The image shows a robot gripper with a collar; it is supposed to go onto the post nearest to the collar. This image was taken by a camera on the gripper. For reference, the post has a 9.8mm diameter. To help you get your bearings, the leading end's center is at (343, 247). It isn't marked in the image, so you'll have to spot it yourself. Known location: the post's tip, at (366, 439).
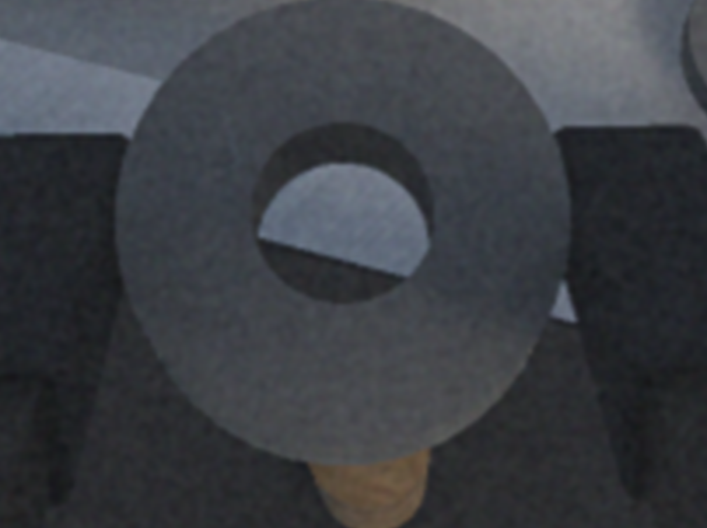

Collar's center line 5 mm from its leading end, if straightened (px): (340, 230)
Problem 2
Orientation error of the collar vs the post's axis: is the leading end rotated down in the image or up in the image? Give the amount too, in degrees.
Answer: Down, 1°
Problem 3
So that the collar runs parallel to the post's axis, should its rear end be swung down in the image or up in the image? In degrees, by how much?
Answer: Down, 1°
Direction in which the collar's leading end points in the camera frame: [0.02, 0.38, 0.93]
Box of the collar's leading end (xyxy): [133, 47, 554, 464]
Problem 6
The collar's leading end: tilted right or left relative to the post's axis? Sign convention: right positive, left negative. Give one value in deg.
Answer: -1
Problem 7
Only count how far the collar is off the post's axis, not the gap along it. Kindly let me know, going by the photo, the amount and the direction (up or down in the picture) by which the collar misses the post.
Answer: Up, 7.7 mm
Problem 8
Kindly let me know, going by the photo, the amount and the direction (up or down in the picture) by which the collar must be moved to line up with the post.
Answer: Down, 7.7 mm
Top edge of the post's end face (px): (366, 401)
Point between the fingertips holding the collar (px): (342, 184)
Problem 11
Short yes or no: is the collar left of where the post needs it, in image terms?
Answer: Yes
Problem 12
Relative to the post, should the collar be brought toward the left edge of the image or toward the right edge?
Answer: It should be brought toward the right edge.
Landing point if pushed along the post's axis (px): (355, 339)
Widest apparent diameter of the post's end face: 77 px
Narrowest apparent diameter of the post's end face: 74 px
